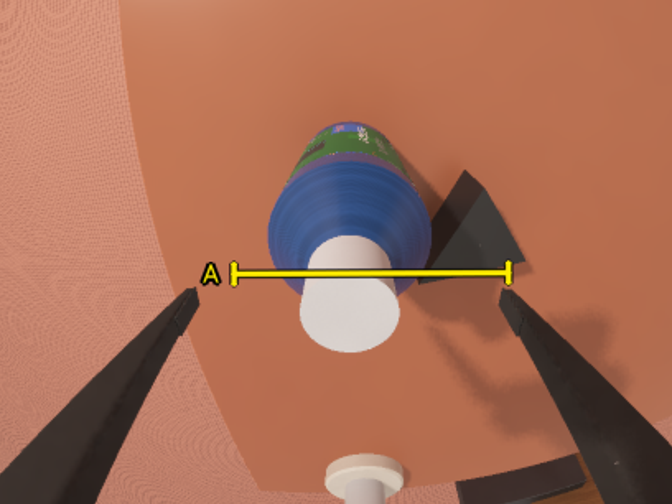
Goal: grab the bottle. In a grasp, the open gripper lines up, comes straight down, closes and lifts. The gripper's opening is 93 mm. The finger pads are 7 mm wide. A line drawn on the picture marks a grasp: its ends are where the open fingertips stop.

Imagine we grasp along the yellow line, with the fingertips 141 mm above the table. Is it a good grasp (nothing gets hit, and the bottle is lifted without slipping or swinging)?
Yes.
